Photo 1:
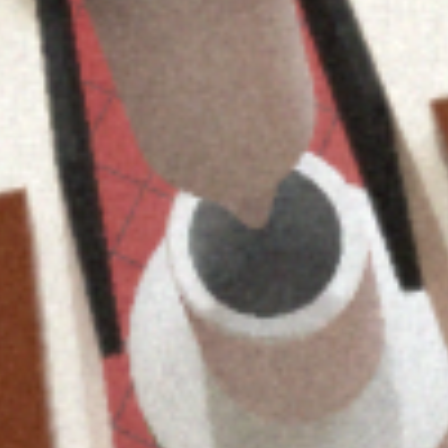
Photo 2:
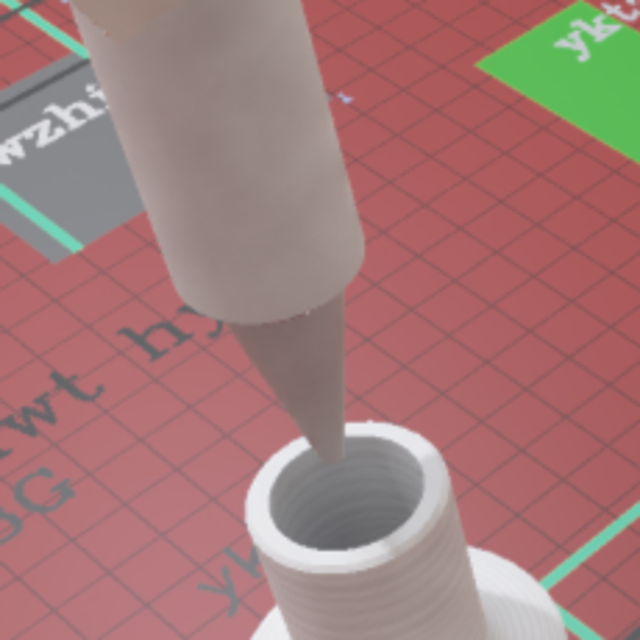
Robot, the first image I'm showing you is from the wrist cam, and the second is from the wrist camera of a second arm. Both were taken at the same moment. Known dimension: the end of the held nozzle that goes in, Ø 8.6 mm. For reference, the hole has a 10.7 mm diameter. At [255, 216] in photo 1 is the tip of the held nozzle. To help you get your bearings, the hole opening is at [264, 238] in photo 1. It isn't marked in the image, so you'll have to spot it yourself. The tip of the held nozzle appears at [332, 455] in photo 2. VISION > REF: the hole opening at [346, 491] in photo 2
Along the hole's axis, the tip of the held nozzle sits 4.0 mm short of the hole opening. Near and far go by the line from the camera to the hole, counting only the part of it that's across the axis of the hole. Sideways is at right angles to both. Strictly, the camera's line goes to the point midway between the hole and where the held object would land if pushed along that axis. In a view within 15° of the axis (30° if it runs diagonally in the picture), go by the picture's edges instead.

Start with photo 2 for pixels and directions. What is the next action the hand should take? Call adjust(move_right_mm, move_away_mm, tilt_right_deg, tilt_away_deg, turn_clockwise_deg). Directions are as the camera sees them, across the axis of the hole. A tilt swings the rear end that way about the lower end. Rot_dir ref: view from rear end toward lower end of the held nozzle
adjust(0.2, 0.1, 0, 0, 0)
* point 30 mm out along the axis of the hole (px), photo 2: [238, 151]
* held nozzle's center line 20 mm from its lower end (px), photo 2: [261, 232]
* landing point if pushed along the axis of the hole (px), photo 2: [344, 493]
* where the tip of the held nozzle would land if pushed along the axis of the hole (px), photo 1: [261, 238]
